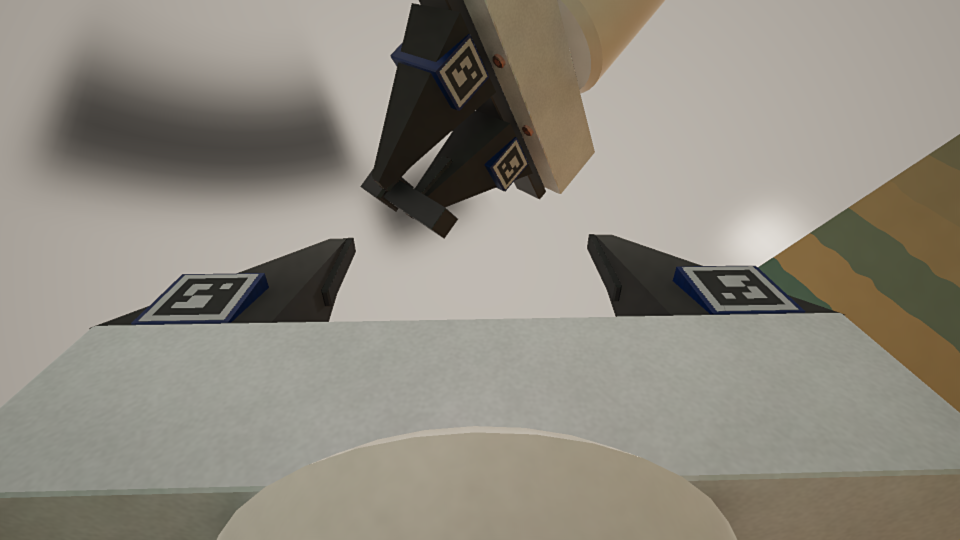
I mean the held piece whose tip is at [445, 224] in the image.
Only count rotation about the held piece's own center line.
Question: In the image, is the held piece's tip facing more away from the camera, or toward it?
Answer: Toward
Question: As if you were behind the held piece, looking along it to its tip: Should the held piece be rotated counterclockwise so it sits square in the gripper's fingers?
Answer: Yes
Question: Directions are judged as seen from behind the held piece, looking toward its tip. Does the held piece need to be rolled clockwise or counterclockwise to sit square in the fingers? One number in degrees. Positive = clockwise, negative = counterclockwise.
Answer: -8
